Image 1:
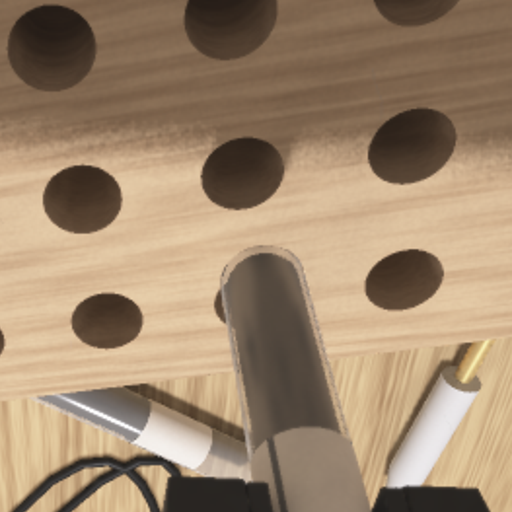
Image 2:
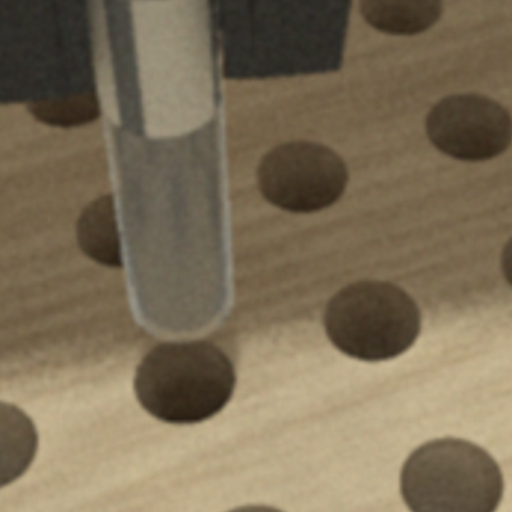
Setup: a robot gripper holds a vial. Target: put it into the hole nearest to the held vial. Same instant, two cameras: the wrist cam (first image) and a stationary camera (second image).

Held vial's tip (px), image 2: (182, 303)
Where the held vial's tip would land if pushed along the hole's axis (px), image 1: (242, 193)
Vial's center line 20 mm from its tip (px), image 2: (171, 195)
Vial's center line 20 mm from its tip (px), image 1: (281, 368)
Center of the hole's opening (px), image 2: (184, 380)
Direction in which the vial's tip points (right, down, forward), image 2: [-0.06, 0.58, 0.81]
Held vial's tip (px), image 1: (260, 275)

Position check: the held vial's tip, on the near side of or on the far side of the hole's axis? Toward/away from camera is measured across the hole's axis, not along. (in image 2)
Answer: Near side
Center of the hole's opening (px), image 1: (242, 174)
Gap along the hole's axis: 22.3 mm

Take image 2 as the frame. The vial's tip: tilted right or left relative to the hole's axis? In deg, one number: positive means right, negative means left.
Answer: 0
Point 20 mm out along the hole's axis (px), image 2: (175, 291)
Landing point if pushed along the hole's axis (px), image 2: (192, 402)
